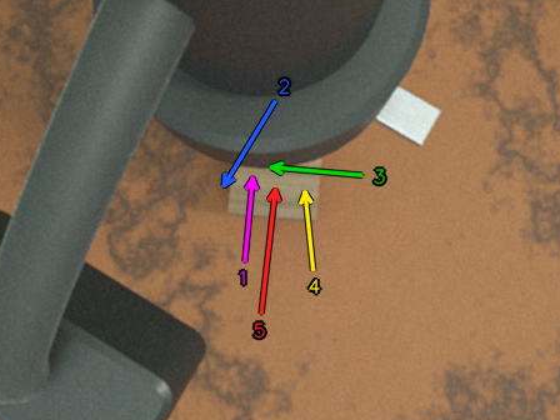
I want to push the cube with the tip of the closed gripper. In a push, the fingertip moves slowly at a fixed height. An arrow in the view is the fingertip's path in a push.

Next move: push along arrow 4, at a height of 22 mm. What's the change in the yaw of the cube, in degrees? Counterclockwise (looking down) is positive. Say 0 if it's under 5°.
27
